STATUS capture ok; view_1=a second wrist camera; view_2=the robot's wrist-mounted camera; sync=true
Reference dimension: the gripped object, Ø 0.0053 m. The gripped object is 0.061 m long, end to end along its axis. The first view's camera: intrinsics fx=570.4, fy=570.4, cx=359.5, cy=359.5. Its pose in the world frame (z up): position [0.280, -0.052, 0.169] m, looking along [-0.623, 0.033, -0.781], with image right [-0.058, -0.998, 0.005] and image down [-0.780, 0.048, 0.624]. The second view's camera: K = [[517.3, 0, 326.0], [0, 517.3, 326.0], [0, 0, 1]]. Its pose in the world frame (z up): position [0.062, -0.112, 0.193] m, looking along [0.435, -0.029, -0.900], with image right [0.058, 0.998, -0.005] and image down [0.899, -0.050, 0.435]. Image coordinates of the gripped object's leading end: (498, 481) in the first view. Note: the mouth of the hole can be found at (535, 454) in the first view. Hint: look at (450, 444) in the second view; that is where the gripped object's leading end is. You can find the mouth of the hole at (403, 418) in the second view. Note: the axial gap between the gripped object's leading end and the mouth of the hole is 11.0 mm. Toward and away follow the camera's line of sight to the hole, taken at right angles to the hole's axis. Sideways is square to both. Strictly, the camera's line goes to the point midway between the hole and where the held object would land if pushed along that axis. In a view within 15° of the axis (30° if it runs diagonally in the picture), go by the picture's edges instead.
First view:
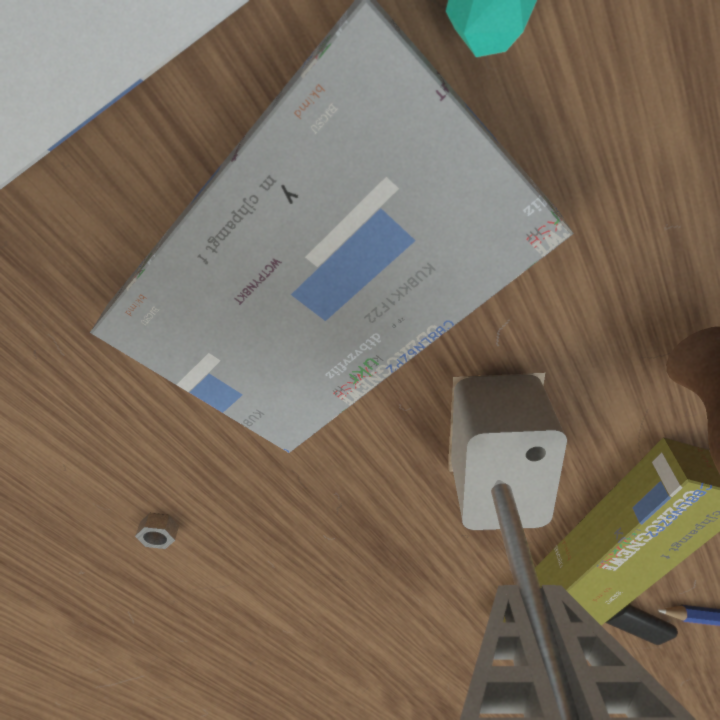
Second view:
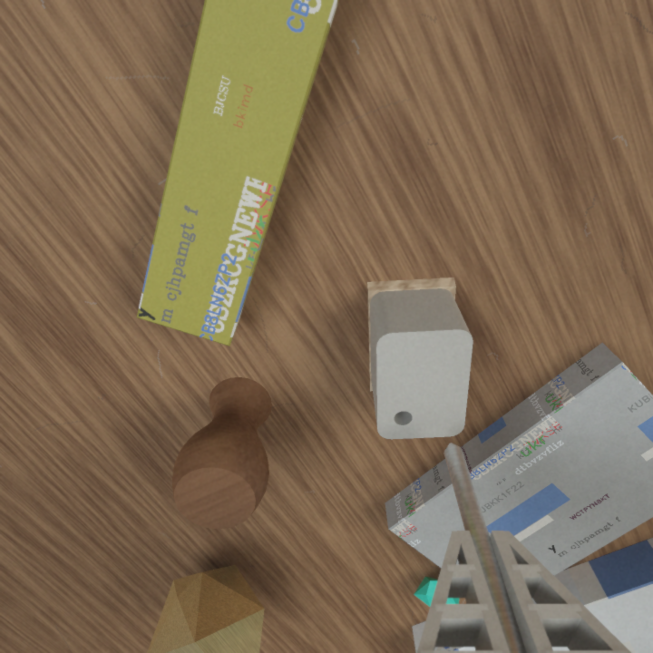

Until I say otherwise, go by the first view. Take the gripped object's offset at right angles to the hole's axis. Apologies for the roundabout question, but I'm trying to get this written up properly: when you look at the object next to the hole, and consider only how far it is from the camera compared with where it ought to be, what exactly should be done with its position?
Move it farther from the camera

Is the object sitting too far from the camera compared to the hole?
No

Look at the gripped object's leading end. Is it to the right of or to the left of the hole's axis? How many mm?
11.5 mm left

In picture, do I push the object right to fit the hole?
Yes
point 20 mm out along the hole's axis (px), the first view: (556, 509)
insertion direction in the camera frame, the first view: [0.00, -0.56, 0.83]
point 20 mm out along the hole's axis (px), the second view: (412, 466)
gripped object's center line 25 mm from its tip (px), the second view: (471, 515)
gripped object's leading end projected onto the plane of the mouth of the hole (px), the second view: (443, 419)
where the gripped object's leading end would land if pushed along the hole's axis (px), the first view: (490, 452)
